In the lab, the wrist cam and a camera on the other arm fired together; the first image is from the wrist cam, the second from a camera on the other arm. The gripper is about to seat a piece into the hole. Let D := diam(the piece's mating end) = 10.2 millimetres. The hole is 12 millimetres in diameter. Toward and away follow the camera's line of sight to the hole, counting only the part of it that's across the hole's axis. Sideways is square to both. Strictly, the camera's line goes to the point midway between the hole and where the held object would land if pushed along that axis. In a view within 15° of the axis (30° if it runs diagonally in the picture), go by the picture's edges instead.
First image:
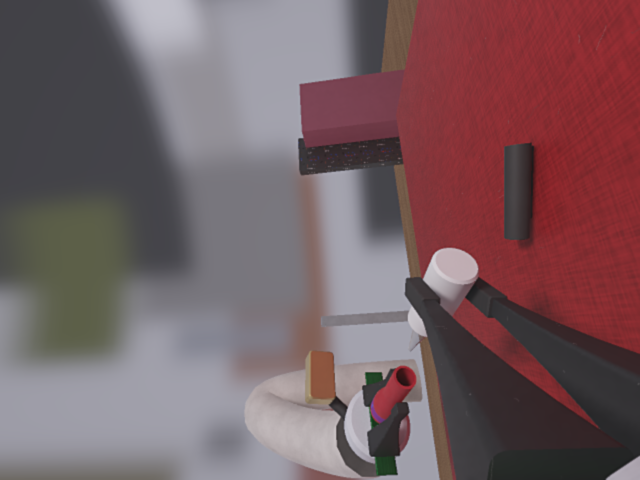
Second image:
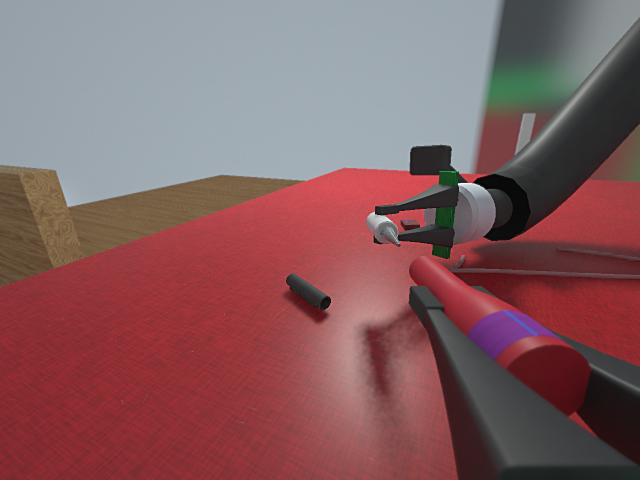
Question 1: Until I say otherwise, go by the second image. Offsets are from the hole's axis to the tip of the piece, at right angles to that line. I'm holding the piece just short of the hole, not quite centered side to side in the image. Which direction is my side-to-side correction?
Rightward.

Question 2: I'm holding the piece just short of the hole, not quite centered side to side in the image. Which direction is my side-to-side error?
Leftward.

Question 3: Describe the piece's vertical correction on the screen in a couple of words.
Move it down

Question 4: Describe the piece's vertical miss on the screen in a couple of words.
Too far up
